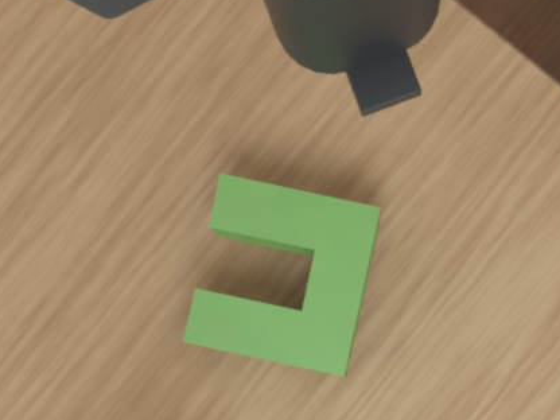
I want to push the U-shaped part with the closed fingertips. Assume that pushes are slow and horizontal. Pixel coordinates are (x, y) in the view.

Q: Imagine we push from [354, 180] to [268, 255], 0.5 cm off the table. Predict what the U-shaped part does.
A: It slides, and turns counterclockwise by about 20° (seen from above).
